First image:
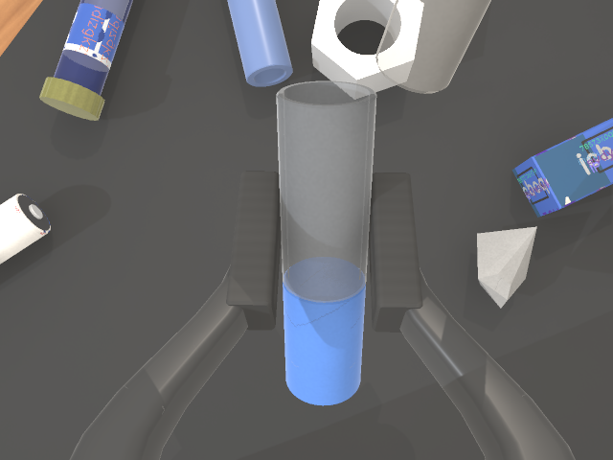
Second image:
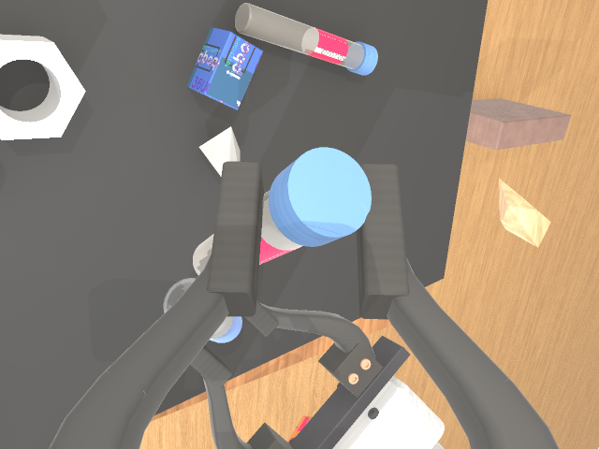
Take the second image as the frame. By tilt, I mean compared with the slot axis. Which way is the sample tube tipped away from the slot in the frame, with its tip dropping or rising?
rising
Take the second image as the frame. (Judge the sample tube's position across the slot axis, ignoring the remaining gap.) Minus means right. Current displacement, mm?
-7.8 mm
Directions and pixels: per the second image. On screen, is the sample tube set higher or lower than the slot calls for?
higher
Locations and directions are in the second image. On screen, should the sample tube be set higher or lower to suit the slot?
lower
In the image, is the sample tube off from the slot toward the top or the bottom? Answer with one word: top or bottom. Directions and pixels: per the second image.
top
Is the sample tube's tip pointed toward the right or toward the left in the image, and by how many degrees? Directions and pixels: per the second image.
Toward the left, 24°
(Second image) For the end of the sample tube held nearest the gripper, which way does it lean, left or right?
right
